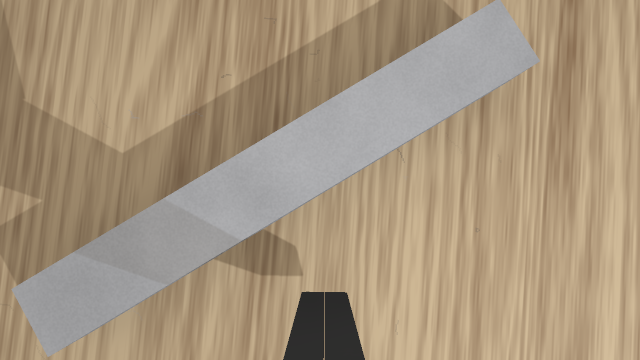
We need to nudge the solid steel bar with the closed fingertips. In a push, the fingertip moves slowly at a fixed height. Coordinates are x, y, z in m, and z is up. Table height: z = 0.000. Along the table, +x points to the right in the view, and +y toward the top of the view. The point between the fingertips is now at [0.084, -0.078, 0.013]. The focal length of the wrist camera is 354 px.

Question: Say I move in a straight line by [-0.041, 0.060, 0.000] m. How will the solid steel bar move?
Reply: It slides, and turns clockwise by about 30° (seen from above).

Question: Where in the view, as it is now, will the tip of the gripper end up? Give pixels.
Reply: [192, 103]

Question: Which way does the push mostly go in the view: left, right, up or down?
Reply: up

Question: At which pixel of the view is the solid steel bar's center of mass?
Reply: [281, 176]
